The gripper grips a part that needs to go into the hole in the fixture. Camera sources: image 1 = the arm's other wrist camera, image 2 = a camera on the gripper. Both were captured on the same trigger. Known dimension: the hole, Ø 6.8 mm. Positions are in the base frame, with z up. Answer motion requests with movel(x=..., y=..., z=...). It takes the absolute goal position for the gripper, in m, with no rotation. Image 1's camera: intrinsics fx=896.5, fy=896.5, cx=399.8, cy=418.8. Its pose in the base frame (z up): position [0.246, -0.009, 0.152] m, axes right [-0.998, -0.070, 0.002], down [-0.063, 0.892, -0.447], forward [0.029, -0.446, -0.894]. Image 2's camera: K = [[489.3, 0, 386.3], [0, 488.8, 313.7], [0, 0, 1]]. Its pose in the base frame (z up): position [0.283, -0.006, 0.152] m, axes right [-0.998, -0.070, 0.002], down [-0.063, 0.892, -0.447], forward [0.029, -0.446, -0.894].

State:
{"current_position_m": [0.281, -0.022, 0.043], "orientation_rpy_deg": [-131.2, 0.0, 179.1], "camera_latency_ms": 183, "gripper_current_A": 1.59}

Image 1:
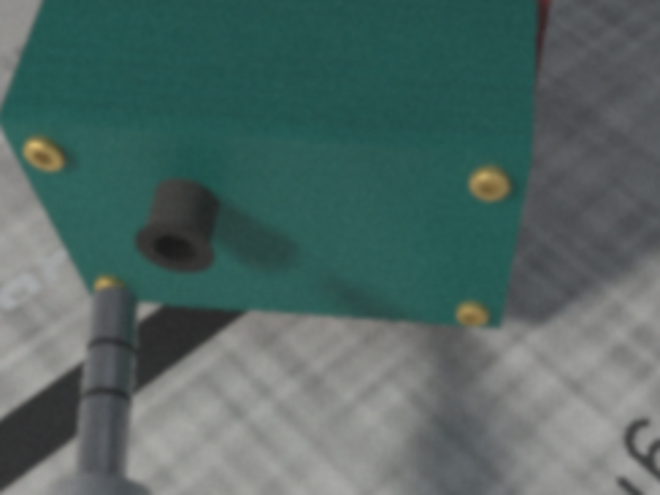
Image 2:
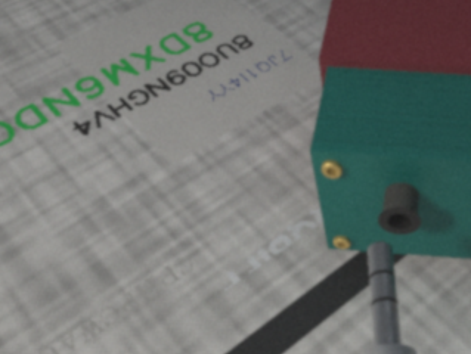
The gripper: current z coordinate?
0.043
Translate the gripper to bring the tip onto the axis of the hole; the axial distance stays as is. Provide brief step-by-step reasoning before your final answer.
Now at [0.281, -0.022, 0.043]
Move by [-0.004, 0.000, -0.007]
x: 0.281 - 0.004 = 0.277
y: -0.022 + 0.000 = -0.022
z: 0.043 - 0.007 = 0.036
Answer: movel(x=0.277, y=-0.022, z=0.036)
